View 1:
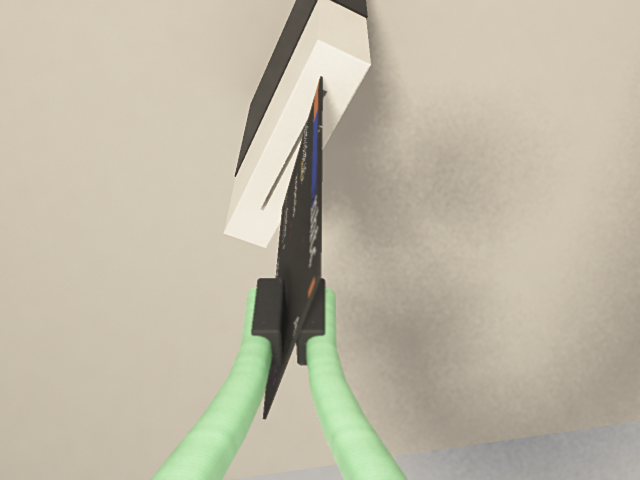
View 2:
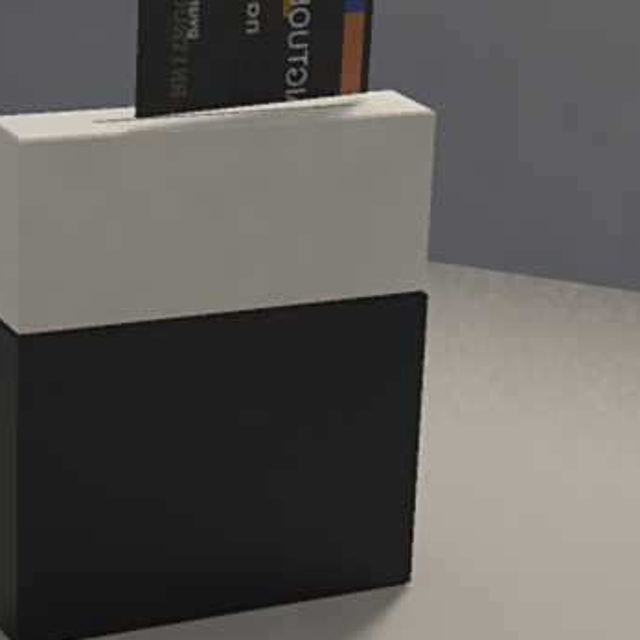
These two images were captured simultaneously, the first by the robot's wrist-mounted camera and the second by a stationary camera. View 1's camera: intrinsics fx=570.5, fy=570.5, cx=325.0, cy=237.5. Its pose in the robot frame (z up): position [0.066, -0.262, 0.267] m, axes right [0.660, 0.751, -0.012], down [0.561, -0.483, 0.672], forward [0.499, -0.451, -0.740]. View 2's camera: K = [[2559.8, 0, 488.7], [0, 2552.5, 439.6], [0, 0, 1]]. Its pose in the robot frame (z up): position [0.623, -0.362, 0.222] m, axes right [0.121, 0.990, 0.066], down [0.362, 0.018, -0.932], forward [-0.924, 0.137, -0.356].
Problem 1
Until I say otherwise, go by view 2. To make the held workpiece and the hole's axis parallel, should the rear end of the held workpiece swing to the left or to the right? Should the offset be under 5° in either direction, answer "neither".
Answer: neither

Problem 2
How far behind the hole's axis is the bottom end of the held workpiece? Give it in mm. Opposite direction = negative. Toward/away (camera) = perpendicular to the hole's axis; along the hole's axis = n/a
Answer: 1.0

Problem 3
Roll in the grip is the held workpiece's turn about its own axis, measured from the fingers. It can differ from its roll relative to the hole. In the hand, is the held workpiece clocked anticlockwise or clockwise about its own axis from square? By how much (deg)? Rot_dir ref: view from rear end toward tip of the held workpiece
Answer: 15° clockwise

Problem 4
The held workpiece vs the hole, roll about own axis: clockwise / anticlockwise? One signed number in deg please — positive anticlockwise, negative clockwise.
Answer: 10

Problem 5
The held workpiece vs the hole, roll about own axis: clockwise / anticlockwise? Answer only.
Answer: anticlockwise
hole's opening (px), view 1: [290, 155]
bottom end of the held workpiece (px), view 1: [300, 148]
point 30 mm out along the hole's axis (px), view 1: [285, 211]
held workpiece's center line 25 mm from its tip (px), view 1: [297, 193]
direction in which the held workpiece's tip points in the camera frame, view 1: [0.00, -0.67, 0.75]
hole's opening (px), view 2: [226, 112]
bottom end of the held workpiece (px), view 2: [255, 105]
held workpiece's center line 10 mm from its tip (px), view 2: [257, 54]
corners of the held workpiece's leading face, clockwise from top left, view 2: [140, 117], [359, 92], [362, 94], [143, 118]
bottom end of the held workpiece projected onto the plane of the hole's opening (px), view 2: [254, 112]
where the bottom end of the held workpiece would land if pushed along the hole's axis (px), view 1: [300, 145]
